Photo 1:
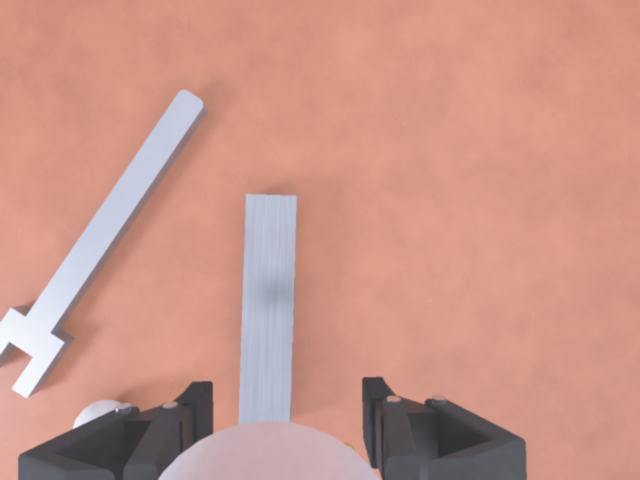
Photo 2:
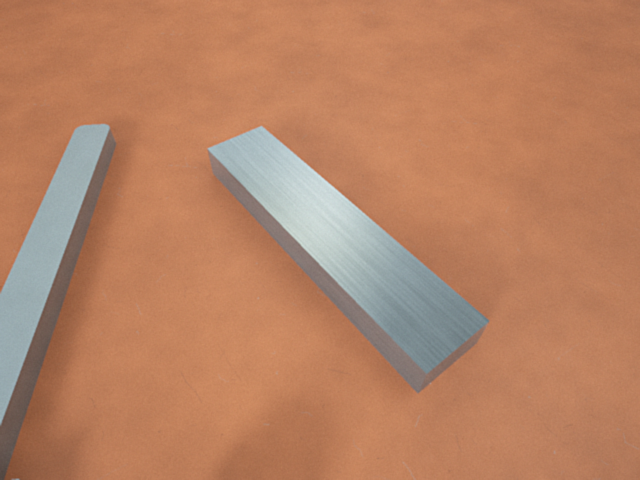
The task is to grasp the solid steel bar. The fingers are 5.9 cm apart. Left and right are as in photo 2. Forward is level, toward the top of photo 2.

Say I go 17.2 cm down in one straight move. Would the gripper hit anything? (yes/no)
yes
